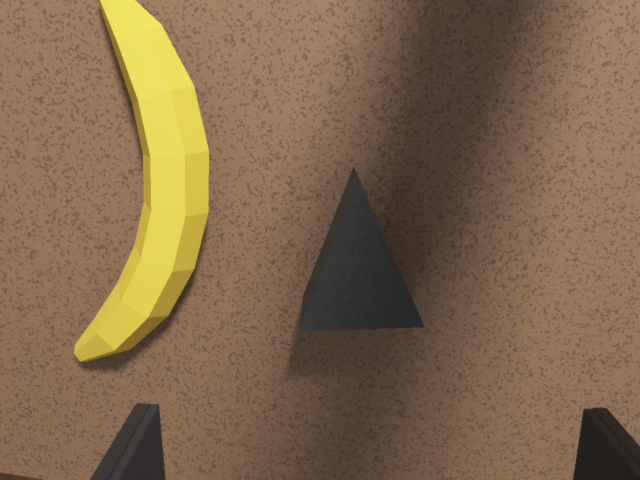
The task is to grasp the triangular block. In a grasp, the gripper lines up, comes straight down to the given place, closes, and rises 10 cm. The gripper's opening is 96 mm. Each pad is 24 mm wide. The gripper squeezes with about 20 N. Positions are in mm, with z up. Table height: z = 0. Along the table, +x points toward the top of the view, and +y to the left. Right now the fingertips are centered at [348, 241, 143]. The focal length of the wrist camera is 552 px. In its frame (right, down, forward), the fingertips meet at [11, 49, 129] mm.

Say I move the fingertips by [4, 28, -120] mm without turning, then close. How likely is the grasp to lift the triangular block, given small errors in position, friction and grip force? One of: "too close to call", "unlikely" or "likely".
unlikely
